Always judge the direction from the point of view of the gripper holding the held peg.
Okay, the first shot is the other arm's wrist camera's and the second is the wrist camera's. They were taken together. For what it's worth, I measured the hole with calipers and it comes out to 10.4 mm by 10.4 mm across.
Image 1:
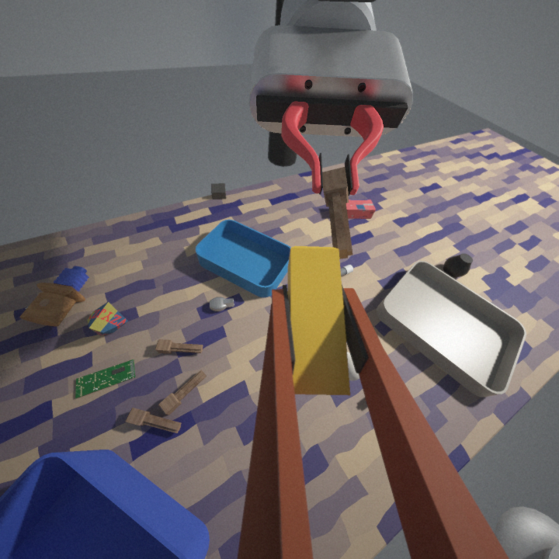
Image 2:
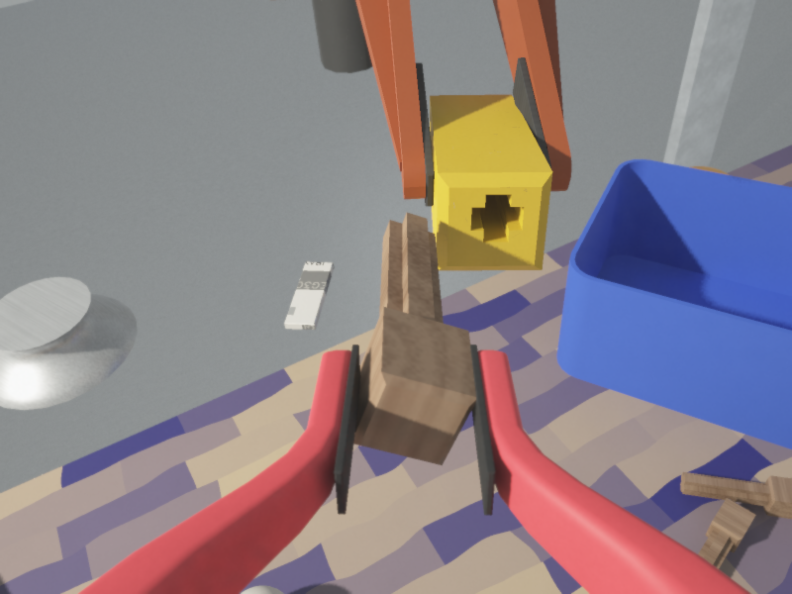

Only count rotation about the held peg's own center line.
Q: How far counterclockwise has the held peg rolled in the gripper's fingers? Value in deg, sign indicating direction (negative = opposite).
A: -20
